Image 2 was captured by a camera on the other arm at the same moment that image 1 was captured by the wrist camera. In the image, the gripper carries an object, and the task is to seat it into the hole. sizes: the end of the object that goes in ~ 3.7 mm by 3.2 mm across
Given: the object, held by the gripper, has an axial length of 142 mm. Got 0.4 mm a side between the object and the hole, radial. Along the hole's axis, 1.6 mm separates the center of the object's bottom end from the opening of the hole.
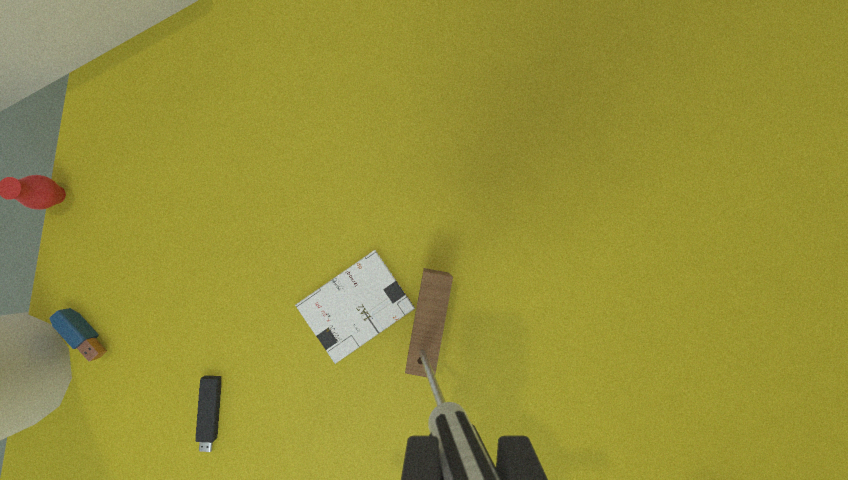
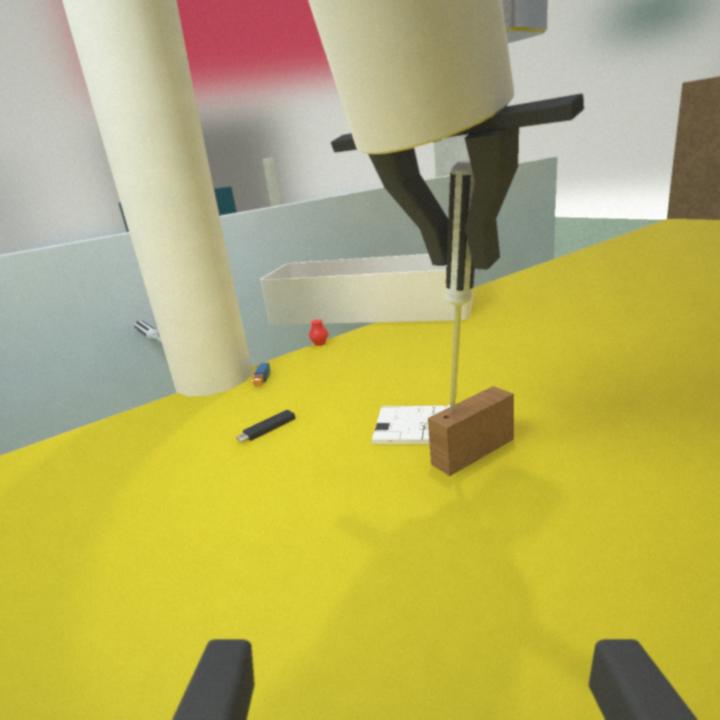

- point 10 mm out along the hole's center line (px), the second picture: (445, 402)

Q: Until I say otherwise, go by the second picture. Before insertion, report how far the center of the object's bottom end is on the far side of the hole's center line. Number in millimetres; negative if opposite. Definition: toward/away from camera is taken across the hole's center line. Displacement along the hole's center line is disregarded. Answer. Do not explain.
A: 4

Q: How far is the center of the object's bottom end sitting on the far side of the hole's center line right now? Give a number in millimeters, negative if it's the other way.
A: 4

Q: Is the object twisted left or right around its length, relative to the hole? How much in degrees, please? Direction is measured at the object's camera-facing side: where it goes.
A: Can't tell exactly from this view: somewhere between 8° left and 28° right. I'd look again from closer, or from another side.

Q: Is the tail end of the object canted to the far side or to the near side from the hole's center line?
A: near side

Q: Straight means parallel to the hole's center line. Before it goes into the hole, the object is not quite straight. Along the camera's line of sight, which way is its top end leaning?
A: Toward the camera
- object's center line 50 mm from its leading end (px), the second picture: (456, 337)
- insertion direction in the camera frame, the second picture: [0.12, 0.92, 0.39]
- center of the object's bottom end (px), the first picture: (422, 352)
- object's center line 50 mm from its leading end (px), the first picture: (436, 391)
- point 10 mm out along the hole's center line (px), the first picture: (420, 367)
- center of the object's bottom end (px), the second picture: (452, 411)
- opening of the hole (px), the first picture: (421, 360)

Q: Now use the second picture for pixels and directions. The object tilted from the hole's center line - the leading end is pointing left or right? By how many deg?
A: left, 5°

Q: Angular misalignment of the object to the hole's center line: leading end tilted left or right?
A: left
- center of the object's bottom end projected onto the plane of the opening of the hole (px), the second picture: (452, 413)

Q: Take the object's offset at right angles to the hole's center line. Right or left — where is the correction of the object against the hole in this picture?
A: Left

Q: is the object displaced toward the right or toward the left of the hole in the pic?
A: toward the right
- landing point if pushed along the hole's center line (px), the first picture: (422, 351)
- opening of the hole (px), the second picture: (446, 417)
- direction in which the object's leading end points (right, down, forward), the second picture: [0.04, 0.87, 0.48]
